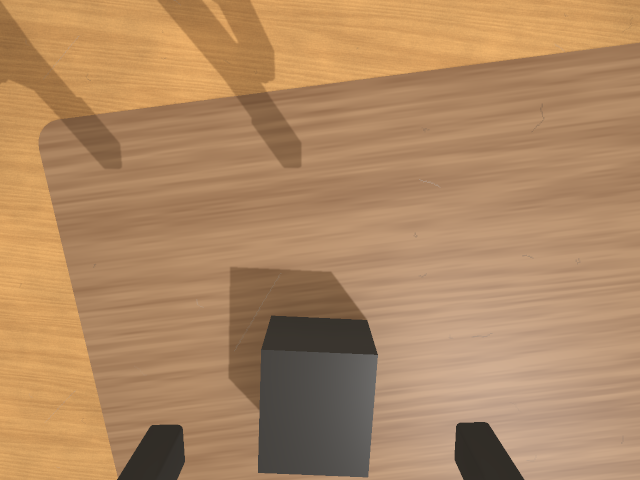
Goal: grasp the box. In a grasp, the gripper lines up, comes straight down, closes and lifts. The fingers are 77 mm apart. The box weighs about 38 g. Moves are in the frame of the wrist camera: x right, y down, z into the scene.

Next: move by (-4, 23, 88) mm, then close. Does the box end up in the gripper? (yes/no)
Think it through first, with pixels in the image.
Open fingertips: (233, 407) and (391, 406)
Their height above the table: 39 mm
Way in: clear.
The fingers overlap it by 6 mm from their tips.
Width at the pads: 53 mm
Once gripped, the pads press on it head-on.
Weight: about 38 g
Center of mass: (316, 391), 1 mm horizontally from the middle of where it's gripped
The pads can hold that.
Answer: yes

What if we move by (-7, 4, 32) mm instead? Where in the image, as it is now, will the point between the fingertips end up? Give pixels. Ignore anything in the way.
(298, 414)

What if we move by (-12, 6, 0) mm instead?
(276, 464)
